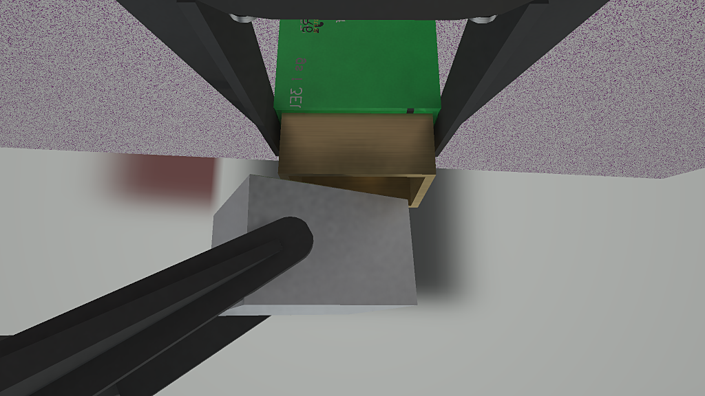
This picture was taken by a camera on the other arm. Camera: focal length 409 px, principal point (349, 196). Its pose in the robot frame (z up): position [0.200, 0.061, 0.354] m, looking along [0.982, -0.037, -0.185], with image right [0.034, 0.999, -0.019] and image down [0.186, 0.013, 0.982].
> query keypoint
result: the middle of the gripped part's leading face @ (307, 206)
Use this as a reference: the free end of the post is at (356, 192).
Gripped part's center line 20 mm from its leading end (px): (308, 265)
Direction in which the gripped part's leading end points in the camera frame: [-0.04, -0.94, 0.33]
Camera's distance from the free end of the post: 14.3 cm
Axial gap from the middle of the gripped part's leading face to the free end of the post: 5.8 mm
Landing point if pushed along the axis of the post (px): (308, 190)
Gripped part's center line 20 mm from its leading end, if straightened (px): (305, 265)

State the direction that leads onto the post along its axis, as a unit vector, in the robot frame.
[0.12, -0.01, -0.99]

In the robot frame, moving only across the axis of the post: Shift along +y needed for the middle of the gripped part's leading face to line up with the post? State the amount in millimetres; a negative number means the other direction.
16.5

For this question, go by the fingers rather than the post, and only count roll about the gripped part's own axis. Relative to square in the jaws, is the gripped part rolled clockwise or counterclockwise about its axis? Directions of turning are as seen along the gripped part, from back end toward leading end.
Clockwise

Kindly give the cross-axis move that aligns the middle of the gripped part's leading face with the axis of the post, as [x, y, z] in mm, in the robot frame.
[2.1, 16.5, 0.0]

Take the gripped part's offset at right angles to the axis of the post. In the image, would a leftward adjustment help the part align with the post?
No

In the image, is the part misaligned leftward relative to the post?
Yes

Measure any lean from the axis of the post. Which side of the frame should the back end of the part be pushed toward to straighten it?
Left

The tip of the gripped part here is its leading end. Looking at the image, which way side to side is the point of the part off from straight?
Left

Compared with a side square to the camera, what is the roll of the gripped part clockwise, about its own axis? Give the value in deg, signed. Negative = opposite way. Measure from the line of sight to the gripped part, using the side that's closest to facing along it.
25

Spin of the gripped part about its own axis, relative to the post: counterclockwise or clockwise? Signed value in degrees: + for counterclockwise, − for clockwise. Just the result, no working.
-30

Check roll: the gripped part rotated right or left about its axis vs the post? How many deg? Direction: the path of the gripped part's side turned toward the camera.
Right, 30°

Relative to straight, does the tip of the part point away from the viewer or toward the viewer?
away

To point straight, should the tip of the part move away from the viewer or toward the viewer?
toward
